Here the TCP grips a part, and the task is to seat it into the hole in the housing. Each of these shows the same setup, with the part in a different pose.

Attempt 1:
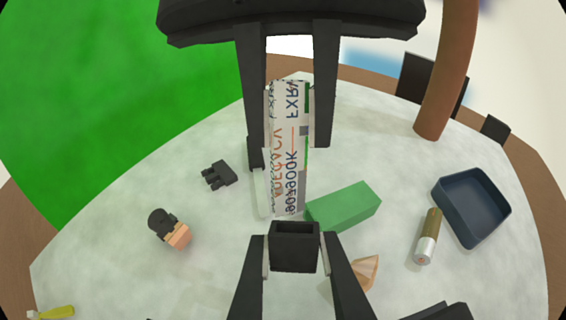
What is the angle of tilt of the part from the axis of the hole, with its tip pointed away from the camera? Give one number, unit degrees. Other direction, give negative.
6
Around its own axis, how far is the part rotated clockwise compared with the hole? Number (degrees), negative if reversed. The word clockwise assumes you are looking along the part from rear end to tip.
-28
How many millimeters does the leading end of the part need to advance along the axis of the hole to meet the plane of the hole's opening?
2.9 mm

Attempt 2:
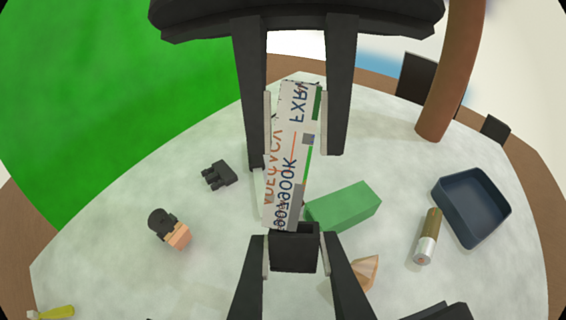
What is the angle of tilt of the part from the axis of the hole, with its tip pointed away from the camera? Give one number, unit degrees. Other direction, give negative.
-1
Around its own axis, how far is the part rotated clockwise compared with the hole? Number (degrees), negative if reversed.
-2
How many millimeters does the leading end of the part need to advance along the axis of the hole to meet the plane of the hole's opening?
1.7 mm

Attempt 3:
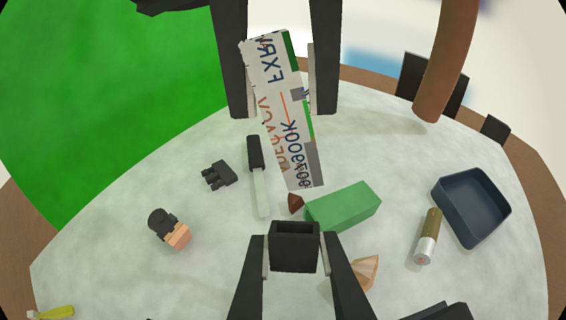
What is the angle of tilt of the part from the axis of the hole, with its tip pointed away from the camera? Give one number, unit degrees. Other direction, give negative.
22
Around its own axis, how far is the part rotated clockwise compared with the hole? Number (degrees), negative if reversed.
-1
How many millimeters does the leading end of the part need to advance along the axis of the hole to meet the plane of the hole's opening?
21.3 mm

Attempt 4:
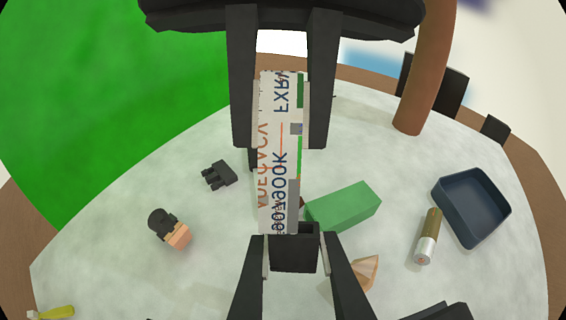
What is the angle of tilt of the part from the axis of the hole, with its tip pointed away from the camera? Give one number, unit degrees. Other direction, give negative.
-7
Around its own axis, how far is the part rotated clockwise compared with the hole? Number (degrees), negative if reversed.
-10
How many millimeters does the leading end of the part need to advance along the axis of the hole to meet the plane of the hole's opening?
5.1 mm

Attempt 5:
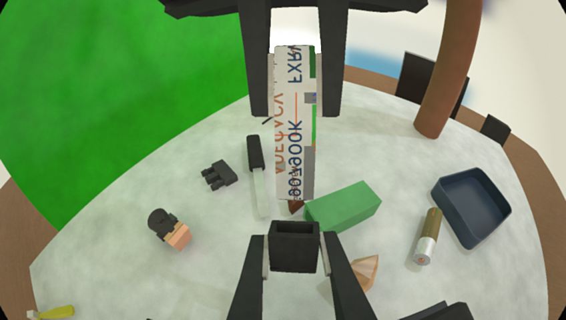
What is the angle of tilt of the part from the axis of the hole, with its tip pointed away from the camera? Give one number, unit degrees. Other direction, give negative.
0
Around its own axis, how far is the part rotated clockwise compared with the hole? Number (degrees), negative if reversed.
0
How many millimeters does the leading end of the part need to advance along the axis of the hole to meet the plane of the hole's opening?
16.7 mm

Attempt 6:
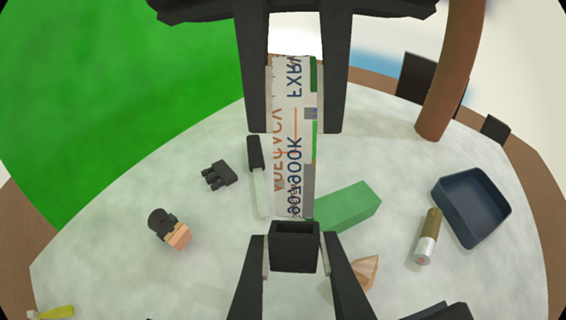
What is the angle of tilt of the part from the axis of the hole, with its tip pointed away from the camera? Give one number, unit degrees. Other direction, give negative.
0
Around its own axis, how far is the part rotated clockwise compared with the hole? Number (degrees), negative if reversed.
1
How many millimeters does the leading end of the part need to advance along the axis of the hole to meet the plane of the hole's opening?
10.7 mm

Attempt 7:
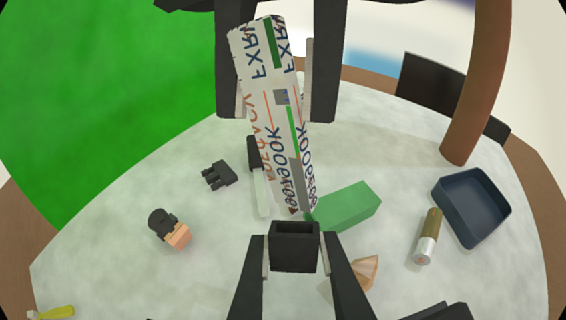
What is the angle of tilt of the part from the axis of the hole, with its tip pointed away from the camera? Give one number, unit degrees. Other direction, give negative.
16
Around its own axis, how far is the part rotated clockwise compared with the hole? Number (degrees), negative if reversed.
29
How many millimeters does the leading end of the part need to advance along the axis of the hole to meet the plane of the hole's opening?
19.1 mm

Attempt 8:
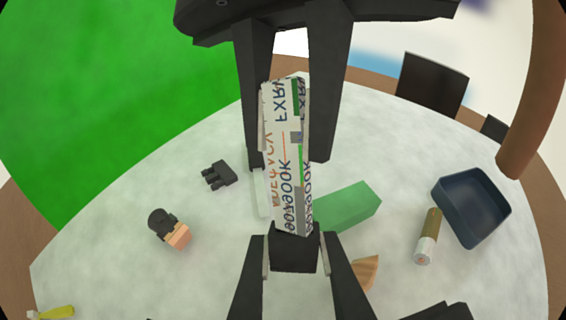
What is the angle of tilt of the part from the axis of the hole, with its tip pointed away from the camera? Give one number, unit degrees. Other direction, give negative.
0
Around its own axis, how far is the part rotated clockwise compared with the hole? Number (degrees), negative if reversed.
28
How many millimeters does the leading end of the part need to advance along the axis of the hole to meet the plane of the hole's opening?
1.8 mm
